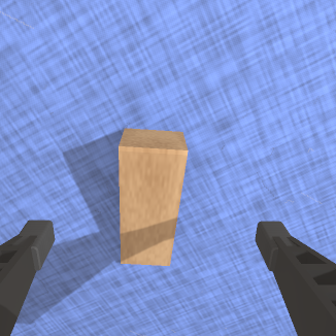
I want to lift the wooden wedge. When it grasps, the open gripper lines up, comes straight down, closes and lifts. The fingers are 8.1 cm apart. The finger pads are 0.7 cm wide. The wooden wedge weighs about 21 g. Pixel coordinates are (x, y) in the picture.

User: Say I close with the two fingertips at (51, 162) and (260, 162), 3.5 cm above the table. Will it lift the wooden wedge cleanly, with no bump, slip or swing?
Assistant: No
